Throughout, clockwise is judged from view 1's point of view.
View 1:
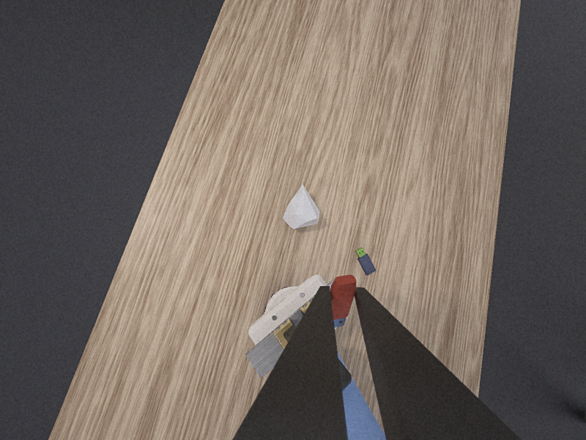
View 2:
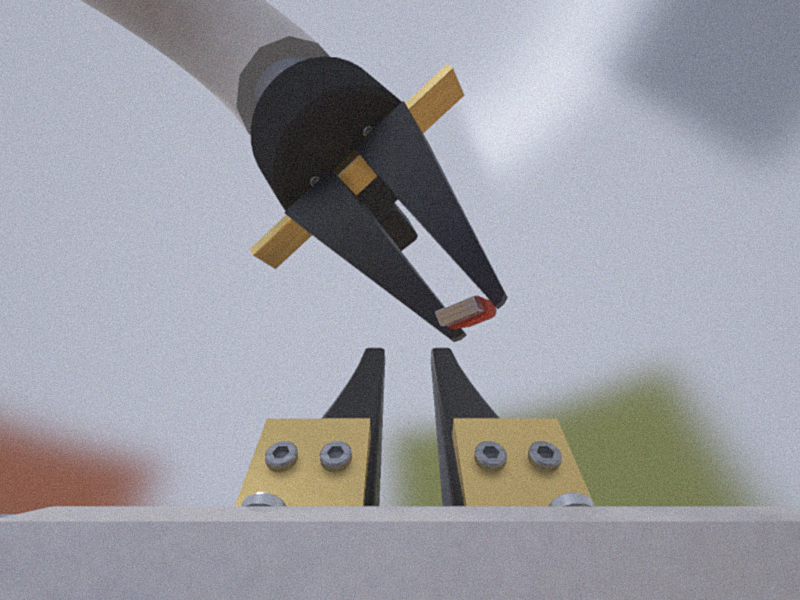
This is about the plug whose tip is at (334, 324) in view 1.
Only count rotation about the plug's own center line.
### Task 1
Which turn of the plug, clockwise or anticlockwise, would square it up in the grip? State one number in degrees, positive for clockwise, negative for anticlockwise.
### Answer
18
